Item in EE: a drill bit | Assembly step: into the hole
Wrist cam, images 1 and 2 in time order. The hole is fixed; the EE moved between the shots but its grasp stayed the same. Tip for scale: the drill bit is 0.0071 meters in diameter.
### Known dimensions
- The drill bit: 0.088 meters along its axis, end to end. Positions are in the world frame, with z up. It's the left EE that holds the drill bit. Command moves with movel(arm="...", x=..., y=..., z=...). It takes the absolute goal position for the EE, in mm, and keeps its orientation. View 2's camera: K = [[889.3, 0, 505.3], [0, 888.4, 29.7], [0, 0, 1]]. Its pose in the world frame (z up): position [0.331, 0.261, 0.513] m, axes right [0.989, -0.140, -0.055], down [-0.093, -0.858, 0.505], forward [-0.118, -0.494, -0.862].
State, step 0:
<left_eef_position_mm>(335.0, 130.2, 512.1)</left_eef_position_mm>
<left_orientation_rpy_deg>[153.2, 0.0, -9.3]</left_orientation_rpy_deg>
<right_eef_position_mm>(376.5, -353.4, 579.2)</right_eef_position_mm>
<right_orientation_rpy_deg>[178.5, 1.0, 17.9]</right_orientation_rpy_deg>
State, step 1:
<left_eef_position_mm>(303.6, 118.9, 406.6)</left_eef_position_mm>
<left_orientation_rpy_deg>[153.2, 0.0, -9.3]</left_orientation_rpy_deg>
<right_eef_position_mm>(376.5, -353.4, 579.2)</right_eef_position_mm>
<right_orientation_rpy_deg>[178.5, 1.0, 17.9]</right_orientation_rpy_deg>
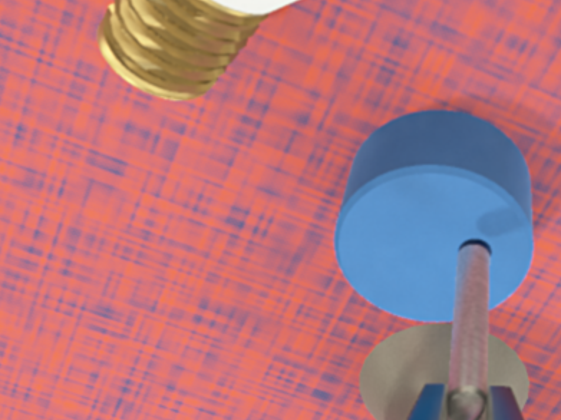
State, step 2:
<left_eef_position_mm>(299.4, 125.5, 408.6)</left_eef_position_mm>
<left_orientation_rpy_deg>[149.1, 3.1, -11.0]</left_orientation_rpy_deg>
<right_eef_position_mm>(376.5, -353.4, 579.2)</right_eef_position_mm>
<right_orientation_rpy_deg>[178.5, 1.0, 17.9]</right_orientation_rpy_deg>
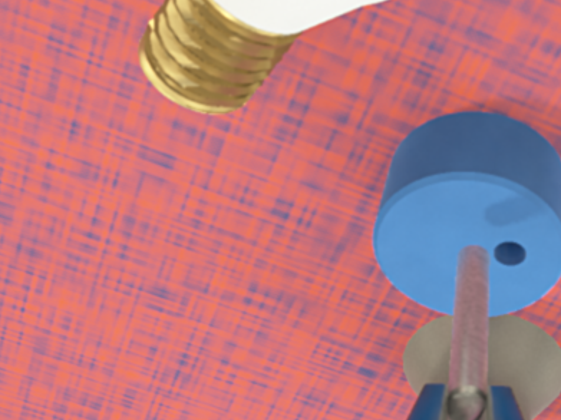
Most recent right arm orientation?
[178.5, 1.0, 17.9]

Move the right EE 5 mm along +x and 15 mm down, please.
movel(arm="right", x=381.5, y=-353.4, z=564.2)

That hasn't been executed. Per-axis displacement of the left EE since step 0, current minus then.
(-35.6, -4.7, -103.5)
